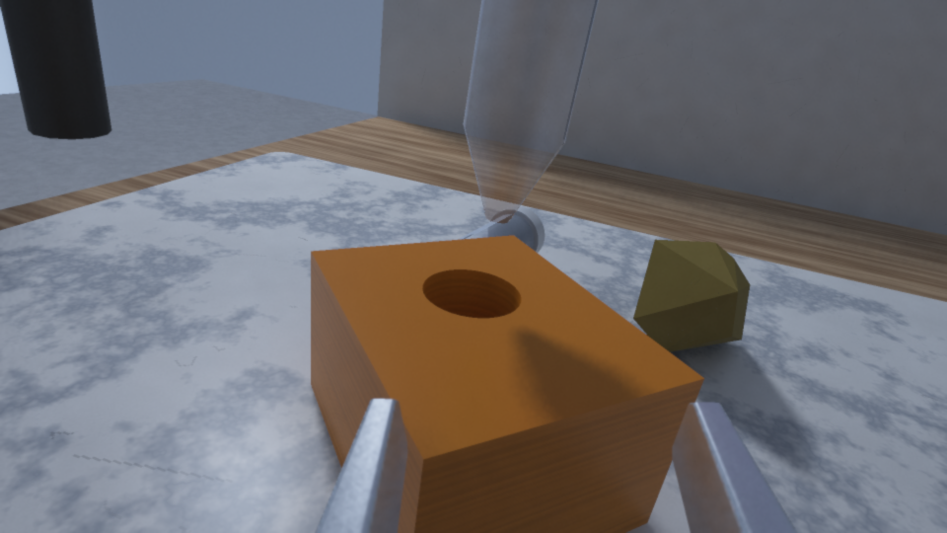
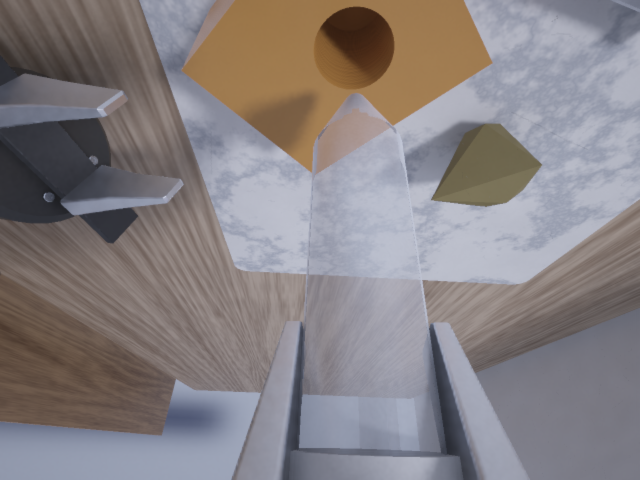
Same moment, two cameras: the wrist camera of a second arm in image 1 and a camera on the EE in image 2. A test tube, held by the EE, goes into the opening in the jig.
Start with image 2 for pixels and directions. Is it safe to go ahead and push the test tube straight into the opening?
Not yet. Move the test tube 4 mm towards the camera. Then push it straight in.
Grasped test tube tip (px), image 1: [497, 218]
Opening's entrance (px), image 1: [472, 291]
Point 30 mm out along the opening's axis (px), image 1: [485, 201]
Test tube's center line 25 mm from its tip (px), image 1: [513, 133]
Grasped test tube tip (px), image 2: [355, 102]
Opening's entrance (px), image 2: [353, 52]
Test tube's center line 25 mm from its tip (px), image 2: [357, 151]
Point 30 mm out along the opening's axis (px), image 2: [355, 99]
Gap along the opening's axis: 25 mm
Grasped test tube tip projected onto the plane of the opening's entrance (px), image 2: [353, 63]
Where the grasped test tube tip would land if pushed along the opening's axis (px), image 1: [485, 294]
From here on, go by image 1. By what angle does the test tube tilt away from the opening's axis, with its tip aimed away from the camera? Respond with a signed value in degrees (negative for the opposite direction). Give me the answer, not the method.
0.2
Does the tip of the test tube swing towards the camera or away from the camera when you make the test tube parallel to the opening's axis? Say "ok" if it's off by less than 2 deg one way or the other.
ok
